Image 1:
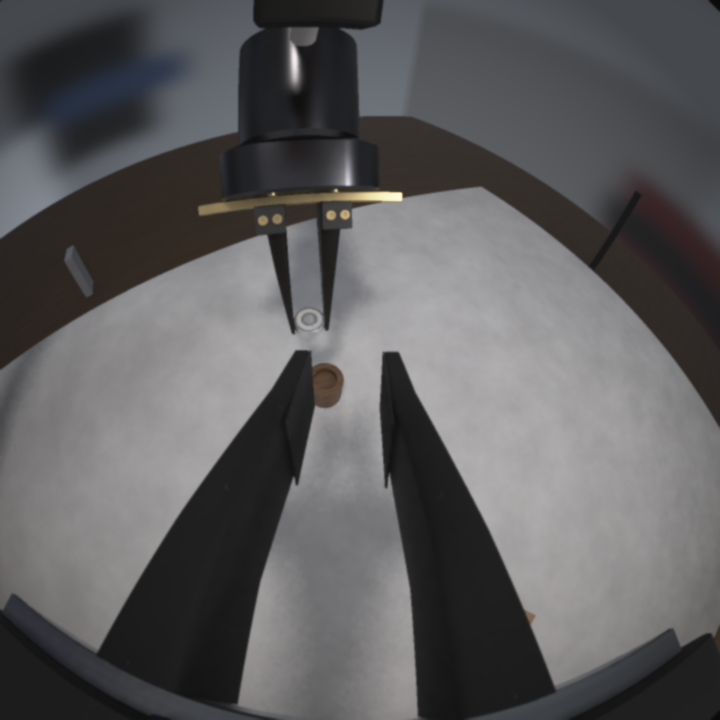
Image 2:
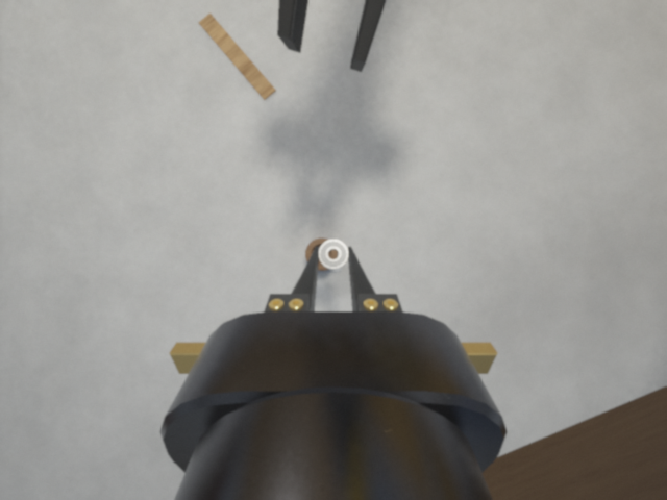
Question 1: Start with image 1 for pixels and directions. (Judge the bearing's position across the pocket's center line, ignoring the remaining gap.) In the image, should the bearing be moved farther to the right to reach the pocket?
Yes
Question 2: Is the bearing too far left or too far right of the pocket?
left
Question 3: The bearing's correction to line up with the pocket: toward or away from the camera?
Toward
